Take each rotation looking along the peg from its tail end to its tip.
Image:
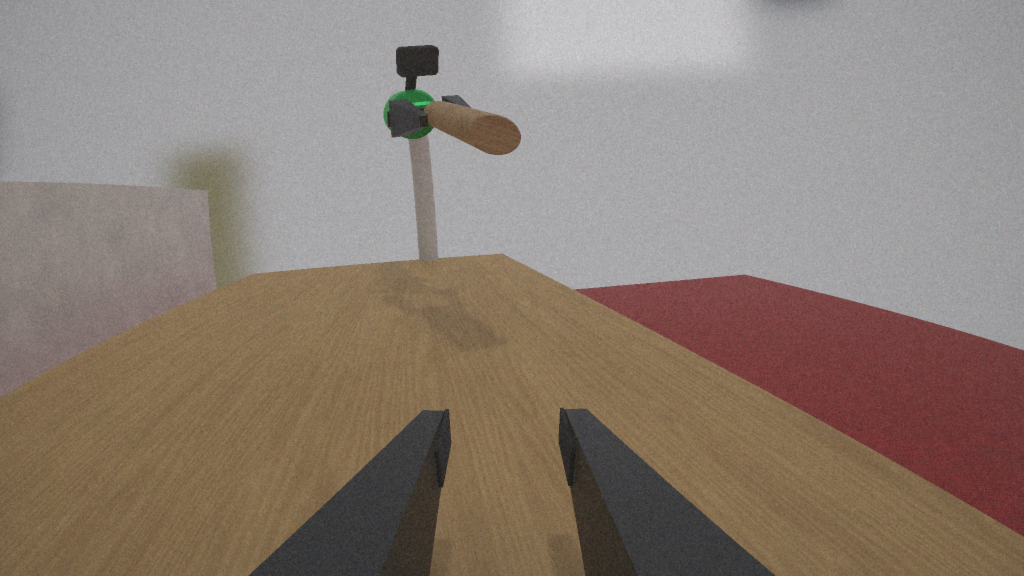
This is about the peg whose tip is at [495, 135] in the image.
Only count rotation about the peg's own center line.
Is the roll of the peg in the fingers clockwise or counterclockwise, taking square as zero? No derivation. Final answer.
counterclockwise
